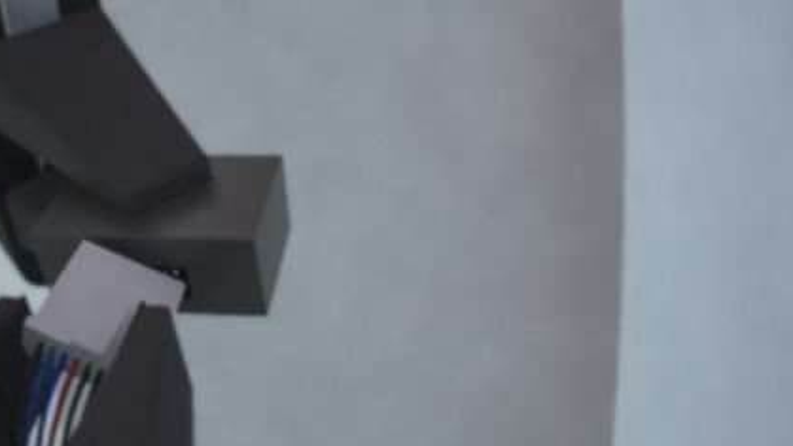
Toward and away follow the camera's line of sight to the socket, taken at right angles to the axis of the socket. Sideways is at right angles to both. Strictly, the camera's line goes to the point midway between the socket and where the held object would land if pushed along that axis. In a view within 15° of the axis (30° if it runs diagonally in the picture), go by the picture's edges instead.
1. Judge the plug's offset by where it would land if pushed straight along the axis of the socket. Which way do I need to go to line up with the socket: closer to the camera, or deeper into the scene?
Deeper into the scene.
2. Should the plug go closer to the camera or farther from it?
Farther
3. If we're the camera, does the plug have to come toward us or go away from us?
away from us
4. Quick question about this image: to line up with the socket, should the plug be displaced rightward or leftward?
It should be displaced rightward.
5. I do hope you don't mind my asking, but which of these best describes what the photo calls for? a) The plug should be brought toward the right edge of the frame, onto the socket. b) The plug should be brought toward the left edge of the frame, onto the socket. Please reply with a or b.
a
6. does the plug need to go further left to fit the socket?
no
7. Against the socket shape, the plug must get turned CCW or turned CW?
CCW
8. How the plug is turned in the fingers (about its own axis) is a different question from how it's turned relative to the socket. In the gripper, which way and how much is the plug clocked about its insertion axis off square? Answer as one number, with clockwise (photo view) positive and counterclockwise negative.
25.7°
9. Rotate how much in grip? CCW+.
+25.7°
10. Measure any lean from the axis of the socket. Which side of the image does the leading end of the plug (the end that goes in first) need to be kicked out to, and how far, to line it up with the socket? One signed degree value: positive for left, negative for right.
1.6°
